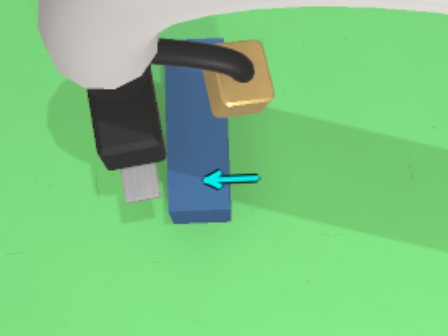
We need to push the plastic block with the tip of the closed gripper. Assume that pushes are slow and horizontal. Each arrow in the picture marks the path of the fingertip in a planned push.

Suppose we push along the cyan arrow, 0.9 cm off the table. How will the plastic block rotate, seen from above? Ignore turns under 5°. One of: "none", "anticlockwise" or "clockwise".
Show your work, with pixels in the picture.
The push goes from [256, 178] to [206, 180].
In the picture, it goes mostly left.
The center of mass is at [198, 132]. Projected to the push's height, it's at [199, 137].
The push's line passes below the center of mass.
Pushing left, below the center of mass, turns it clockwise.
Answer: clockwise
